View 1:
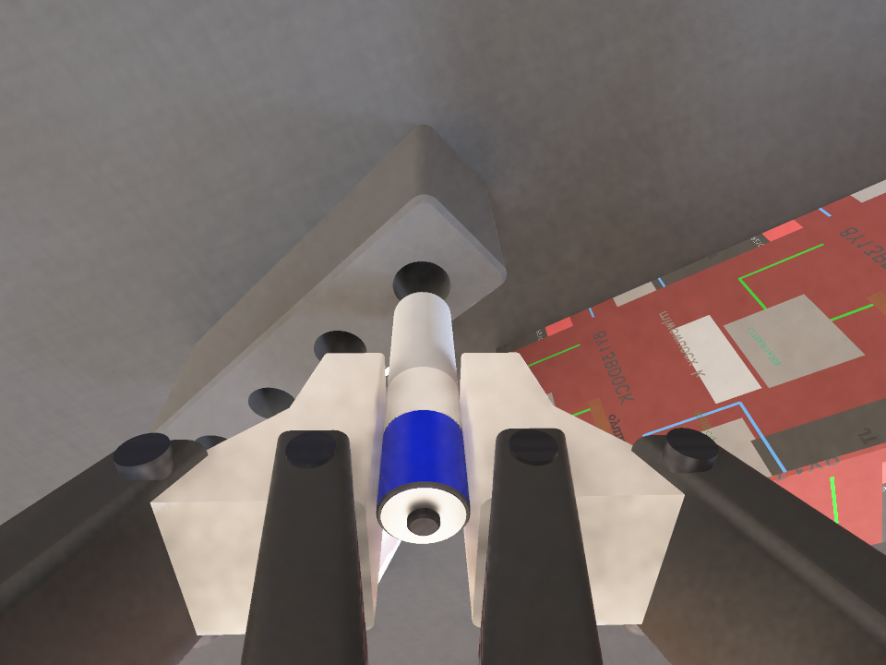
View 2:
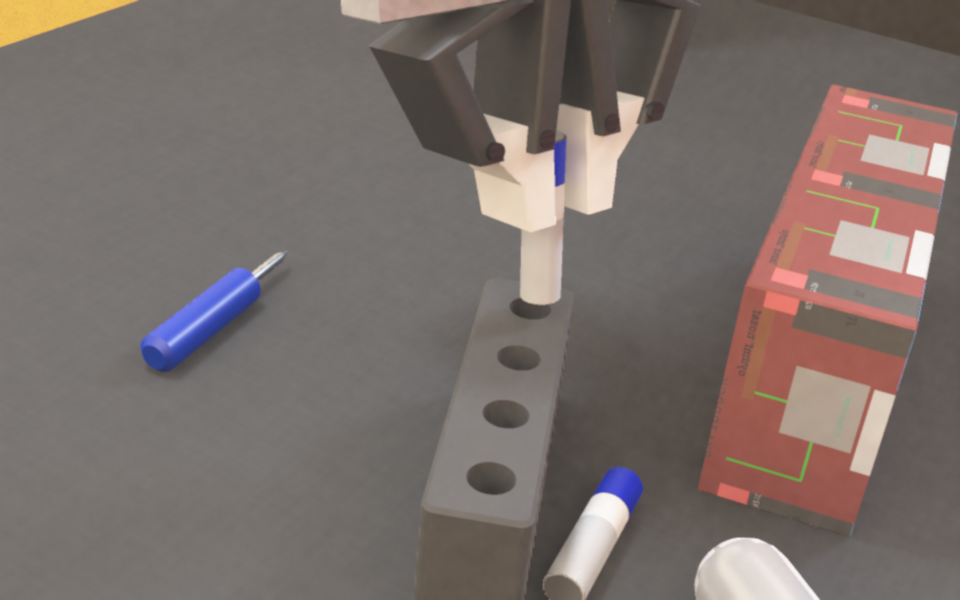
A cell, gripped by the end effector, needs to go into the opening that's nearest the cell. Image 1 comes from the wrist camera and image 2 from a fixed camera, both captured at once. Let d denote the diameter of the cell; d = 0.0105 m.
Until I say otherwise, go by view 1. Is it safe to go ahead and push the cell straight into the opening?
No. Tilt the cell's tail end 8 deg away from the viewer, pivoting on its tip. Shift the cell 3 mm toward the viewer. Then push it straight in.
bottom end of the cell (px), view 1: [422, 316]
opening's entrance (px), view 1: [421, 286]
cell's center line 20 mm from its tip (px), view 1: [422, 382]
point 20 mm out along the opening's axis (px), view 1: [421, 358]
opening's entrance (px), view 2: [530, 308]
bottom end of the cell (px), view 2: [540, 296]
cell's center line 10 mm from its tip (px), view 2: [541, 261]
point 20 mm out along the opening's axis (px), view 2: [538, 242]
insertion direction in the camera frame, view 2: [-0.09, 0.84, 0.53]
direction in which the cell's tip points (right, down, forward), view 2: [-0.01, 0.90, 0.44]
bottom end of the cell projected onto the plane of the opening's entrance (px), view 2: [537, 313]
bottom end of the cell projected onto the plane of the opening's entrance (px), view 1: [422, 299]
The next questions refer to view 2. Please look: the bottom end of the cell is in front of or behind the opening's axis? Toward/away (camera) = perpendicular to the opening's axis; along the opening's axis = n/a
in front
